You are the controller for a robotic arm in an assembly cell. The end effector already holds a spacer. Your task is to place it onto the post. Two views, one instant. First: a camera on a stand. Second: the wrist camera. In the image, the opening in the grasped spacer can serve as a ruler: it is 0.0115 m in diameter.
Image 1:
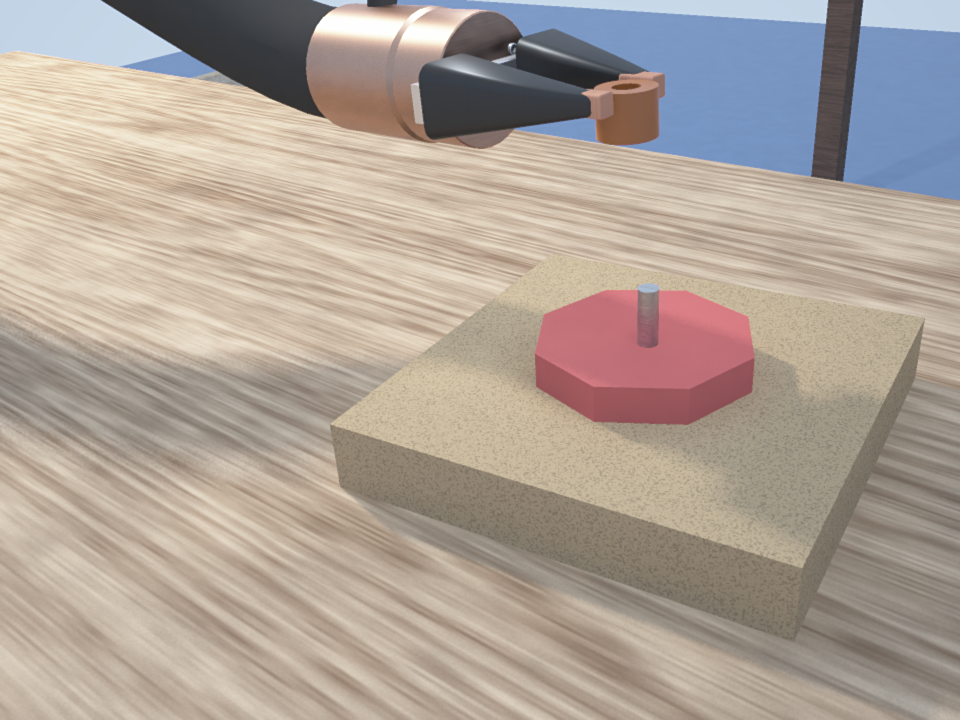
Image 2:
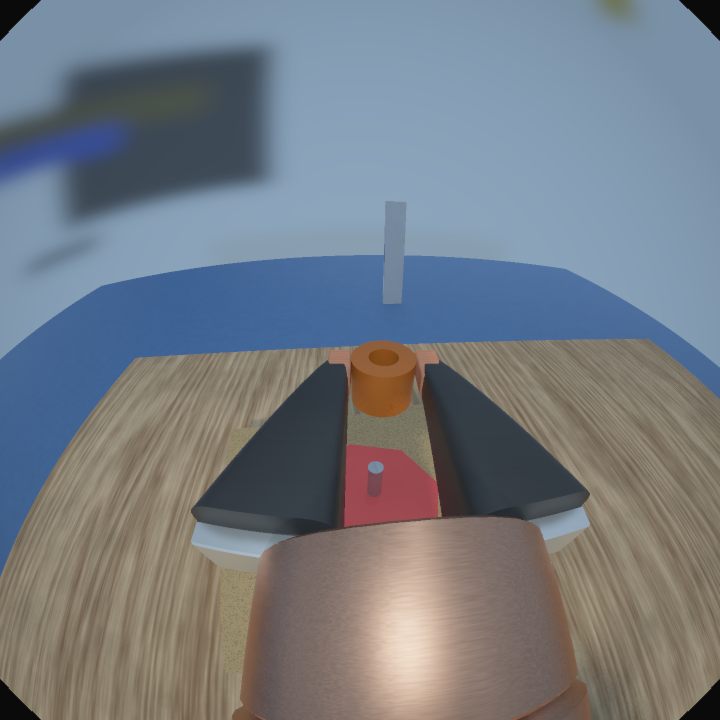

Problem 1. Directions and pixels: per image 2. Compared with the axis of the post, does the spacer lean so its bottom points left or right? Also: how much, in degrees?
0°
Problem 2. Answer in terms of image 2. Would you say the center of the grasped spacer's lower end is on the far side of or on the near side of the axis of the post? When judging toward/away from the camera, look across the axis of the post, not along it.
Near side
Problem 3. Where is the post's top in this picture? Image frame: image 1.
x=648, y=288
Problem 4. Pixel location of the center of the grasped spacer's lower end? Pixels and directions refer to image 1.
x=627, y=136
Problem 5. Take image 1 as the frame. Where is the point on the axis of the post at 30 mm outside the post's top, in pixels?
x=649, y=220
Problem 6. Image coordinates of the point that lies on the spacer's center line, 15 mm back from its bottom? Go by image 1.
x=626, y=98
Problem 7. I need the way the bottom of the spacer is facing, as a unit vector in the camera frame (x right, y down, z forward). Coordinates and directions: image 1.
[0.10, 0.89, 0.45]
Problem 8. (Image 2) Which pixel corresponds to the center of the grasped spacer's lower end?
x=381, y=396
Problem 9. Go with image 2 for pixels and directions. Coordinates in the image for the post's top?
x=375, y=467
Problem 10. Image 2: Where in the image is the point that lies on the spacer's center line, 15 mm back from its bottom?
x=383, y=367
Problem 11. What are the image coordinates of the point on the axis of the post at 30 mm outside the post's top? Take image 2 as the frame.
x=378, y=431
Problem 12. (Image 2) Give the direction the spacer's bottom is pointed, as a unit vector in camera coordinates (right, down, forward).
[0.00, 0.83, 0.56]
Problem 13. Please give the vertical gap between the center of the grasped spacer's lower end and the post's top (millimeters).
62.0 mm
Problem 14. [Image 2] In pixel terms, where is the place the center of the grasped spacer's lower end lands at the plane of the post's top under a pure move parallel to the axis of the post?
x=375, y=483
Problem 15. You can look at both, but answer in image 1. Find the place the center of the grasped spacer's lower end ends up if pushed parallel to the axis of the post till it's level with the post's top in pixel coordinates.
x=627, y=280
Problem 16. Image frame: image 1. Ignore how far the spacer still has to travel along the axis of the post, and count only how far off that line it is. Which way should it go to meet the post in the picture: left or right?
Right
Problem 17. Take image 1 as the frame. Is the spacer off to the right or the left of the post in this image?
The left
